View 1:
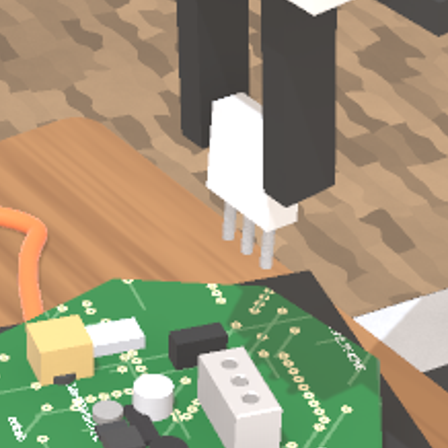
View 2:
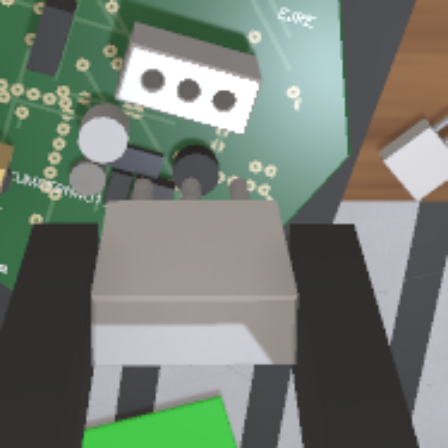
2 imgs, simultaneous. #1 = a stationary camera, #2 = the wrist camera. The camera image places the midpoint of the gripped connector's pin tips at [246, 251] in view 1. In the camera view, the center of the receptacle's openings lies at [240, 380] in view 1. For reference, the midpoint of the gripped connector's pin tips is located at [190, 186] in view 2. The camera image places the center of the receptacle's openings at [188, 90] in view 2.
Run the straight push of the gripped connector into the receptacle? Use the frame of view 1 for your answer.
No. Turn the gripped connector 17° clockwise, as seen from its tail end. Then slide it straight in.
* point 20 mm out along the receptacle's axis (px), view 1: [245, 286]
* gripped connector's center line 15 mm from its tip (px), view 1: [253, 174]
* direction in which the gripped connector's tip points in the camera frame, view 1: [-0.03, 0.82, 0.58]
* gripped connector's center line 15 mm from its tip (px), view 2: [192, 260]
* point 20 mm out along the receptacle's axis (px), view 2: [190, 156]
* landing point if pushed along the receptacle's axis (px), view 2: [188, 91]
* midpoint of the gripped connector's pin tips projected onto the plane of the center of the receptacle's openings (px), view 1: [239, 380]
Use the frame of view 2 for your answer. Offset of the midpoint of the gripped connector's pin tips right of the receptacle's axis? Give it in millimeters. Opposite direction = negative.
0.0
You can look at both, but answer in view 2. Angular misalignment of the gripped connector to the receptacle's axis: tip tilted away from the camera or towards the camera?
away
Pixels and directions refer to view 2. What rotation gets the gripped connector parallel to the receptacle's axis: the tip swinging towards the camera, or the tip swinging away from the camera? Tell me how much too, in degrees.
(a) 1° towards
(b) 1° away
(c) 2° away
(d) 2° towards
d
